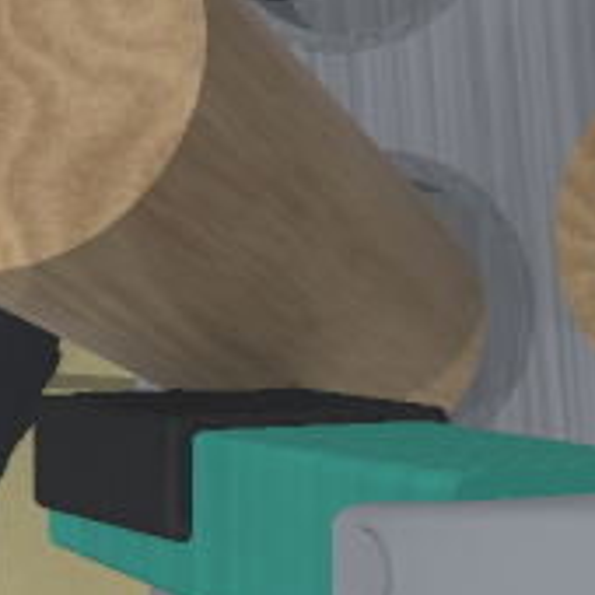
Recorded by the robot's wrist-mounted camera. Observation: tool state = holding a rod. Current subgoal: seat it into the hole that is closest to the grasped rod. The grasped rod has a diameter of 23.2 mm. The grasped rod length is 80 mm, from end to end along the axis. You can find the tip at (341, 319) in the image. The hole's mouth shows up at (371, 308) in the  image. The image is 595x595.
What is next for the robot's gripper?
Swing the rod's tail end 8° down in the image, pivoting on its tip. Shift the rod 0.6 mm left and 1.4 mm up in the image. Then push it straight in.
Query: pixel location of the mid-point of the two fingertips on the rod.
(163, 192)
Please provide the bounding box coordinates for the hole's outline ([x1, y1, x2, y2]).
[238, 172, 511, 445]
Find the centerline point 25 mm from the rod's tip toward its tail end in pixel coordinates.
(262, 259)
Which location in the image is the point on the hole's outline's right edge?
(511, 306)
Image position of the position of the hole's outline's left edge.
(238, 310)
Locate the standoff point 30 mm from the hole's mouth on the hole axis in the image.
(279, 294)
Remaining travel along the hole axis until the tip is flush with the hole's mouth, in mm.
Unclear from nearly end-on: probably 0 to 18 mm. A side view would settle it.
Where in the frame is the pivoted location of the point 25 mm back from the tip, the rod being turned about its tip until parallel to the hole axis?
(257, 309)
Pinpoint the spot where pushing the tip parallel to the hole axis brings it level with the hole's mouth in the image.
(378, 324)
